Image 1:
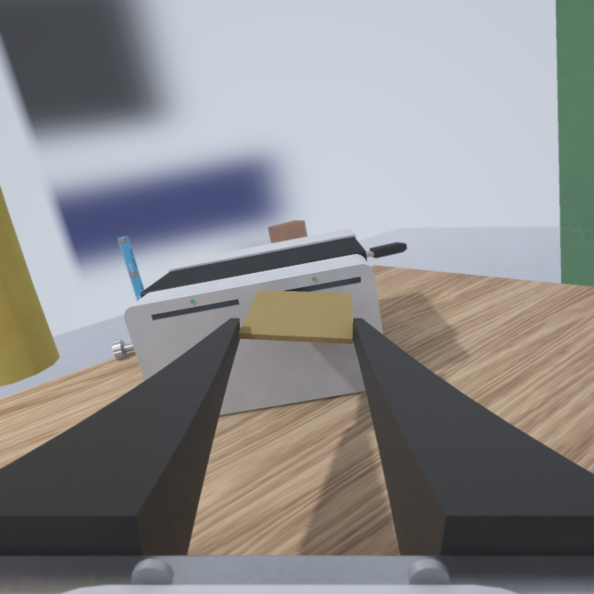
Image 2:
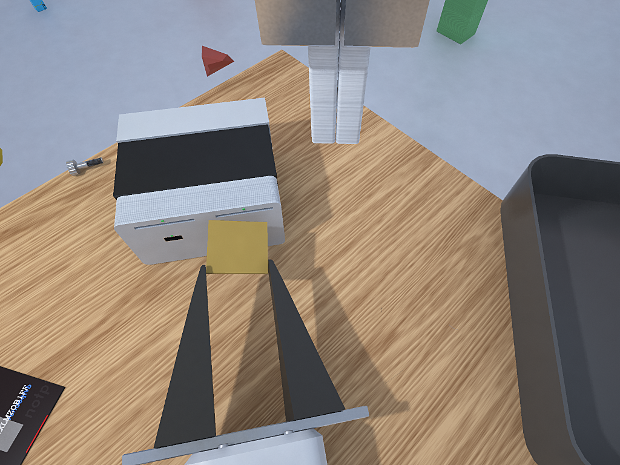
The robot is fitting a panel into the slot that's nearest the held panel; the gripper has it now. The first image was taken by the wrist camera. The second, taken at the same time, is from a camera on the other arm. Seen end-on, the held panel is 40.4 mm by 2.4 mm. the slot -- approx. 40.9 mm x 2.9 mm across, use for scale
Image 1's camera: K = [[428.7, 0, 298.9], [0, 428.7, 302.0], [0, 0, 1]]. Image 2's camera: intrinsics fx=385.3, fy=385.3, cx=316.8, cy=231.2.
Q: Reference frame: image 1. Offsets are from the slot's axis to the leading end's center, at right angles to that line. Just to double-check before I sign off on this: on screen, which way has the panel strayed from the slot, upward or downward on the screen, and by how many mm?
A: Downward, 0.9 mm

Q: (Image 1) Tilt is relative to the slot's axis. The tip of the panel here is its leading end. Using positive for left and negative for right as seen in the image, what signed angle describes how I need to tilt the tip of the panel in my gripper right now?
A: 5°

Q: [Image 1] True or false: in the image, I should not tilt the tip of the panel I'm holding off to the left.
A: False

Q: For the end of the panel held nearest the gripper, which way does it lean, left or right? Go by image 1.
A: left

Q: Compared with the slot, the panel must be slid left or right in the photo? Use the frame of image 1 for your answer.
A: Right

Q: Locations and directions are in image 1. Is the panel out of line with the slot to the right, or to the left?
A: left

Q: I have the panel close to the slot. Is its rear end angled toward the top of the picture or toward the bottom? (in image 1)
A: Bottom

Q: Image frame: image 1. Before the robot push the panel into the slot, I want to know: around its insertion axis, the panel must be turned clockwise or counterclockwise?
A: Counterclockwise

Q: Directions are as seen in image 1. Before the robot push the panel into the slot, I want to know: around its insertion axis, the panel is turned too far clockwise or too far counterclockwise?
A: Too far clockwise
